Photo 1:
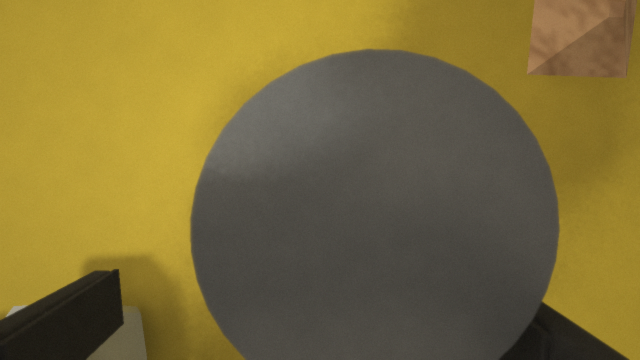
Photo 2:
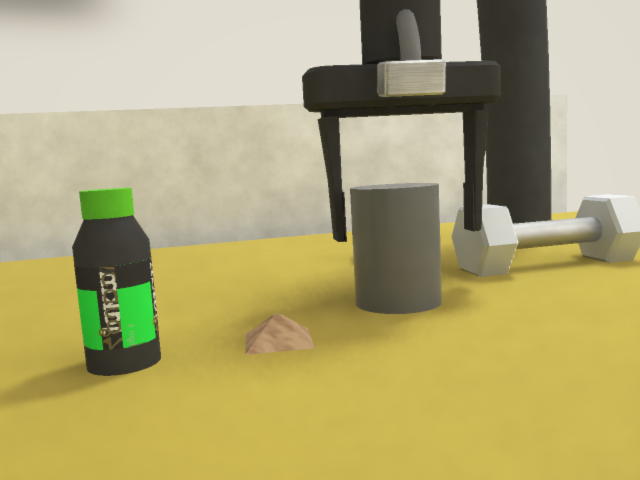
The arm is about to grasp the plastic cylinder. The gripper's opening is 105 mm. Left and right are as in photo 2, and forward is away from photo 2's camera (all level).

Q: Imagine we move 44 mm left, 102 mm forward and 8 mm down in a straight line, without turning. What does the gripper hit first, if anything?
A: Nothing
